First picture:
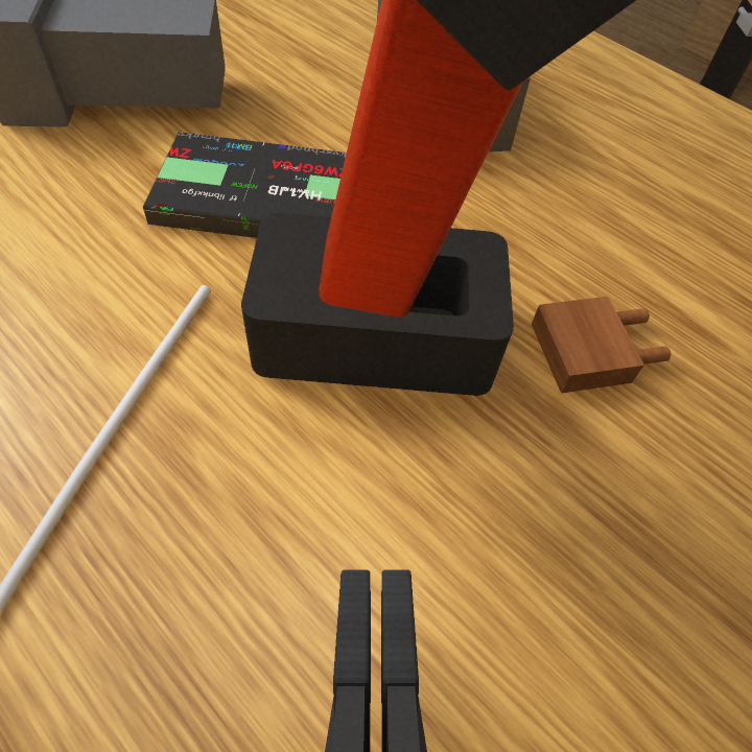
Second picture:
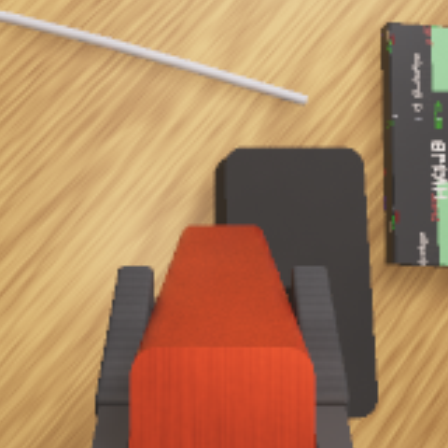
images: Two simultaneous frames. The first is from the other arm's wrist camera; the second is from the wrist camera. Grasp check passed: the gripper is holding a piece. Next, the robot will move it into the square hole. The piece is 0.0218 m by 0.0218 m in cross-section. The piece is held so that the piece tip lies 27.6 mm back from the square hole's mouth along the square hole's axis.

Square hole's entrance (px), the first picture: (429, 283)
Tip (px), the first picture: (367, 272)
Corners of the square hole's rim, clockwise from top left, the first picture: (391, 251), (468, 258), (469, 317), (387, 310)
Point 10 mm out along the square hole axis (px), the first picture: (433, 258)
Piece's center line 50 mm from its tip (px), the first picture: (426, 104)
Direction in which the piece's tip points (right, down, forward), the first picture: [-0.21, 0.43, 0.88]
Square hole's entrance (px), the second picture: (293, 328)
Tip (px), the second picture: (222, 267)
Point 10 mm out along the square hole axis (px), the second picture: (300, 332)
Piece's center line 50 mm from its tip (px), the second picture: (222, 314)
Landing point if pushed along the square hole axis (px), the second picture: (209, 266)
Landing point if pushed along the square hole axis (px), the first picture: (362, 343)
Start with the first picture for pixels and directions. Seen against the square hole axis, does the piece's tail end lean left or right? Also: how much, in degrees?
Right, 9.7°
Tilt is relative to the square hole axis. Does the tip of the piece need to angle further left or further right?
Further right
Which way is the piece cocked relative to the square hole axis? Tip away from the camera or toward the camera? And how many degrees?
Away, 7.2°
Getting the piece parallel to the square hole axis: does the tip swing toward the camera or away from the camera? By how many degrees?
Toward, 7.2°
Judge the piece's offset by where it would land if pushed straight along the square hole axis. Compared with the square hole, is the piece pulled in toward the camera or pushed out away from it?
Pulled in
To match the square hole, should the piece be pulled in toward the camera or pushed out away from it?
Pushed out
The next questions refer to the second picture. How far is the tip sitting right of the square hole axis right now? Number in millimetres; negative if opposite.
-25
